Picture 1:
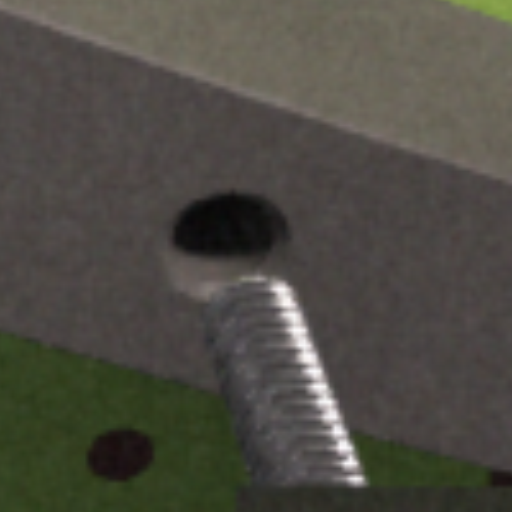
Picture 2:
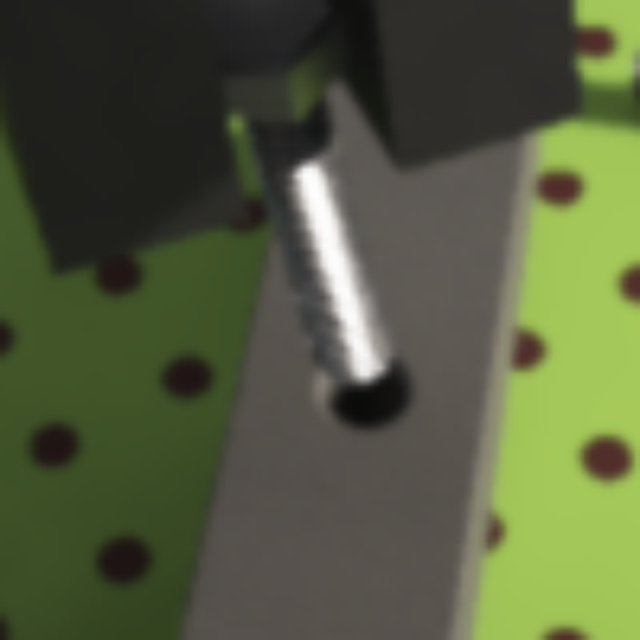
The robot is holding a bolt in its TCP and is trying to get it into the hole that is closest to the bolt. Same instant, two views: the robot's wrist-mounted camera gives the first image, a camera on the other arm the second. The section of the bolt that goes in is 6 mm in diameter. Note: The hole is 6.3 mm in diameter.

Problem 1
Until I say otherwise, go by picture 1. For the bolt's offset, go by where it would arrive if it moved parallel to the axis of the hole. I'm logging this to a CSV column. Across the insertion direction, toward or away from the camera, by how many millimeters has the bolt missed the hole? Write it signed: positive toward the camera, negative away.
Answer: -0.8
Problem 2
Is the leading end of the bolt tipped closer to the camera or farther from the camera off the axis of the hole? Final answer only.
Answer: closer
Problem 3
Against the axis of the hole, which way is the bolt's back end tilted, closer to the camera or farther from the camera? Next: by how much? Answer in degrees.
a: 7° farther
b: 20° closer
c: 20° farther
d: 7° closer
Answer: a
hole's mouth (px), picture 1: [225, 246]
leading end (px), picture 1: [249, 310]
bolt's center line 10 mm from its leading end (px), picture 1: [289, 427]
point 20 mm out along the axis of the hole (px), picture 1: [304, 446]
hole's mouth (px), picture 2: [363, 389]
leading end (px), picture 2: [353, 353]
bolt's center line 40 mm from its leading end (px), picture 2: [256, 16]
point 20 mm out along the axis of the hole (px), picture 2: [355, 238]
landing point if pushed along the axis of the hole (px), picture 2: [355, 393]
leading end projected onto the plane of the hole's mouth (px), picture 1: [228, 256]
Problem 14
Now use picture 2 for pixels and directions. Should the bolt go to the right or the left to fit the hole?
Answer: It should go to the right.
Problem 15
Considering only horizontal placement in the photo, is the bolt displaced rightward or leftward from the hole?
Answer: It's displaced leftward.
